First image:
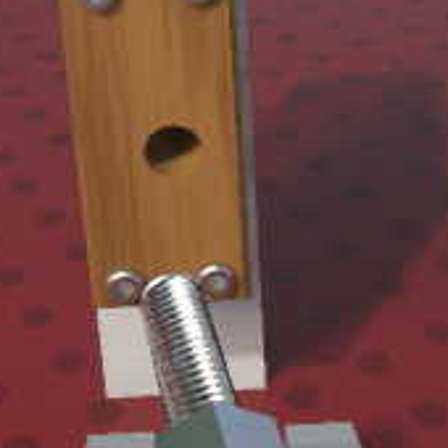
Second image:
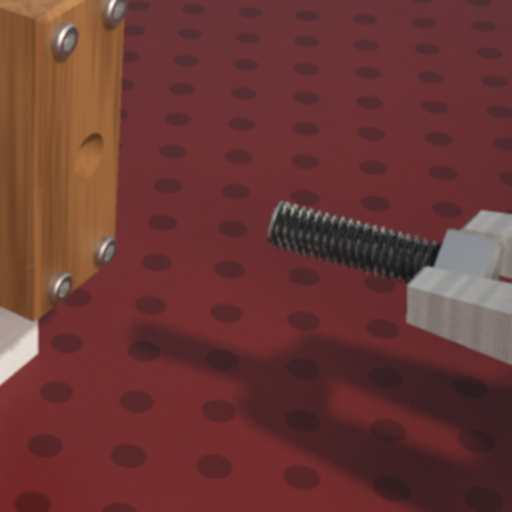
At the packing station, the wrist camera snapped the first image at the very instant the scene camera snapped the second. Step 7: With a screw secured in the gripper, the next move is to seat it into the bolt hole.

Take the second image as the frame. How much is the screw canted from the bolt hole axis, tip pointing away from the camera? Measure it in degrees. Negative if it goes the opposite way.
-8
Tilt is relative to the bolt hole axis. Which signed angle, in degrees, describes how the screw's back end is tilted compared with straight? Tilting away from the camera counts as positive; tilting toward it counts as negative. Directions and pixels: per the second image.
+8°
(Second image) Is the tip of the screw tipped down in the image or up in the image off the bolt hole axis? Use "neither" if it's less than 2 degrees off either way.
Down
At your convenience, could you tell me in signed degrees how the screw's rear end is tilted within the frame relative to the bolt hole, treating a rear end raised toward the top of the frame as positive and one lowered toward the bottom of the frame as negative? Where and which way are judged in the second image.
+6°
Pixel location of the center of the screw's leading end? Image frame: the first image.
[171, 298]
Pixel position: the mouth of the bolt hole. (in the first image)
[173, 151]
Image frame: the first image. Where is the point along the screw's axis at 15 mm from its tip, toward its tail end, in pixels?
[194, 381]
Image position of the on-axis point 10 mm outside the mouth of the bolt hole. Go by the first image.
[173, 187]
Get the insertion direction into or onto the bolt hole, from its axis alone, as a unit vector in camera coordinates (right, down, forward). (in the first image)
[-0.03, -0.37, 0.93]
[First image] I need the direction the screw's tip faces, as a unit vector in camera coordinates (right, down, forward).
[-0.20, -0.36, 0.91]
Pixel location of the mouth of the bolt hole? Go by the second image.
[88, 156]
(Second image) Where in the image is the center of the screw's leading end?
[275, 223]
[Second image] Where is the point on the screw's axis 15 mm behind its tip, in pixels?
[367, 248]
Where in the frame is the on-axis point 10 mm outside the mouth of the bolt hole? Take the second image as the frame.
[136, 175]
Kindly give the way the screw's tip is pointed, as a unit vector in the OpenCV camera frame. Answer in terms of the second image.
[-0.85, -0.25, 0.46]
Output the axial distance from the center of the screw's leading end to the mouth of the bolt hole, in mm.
36.6
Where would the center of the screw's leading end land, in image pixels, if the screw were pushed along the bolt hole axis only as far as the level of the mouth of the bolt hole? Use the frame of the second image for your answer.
[88, 152]
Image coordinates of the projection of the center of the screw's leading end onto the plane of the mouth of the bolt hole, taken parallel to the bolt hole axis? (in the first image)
[172, 146]
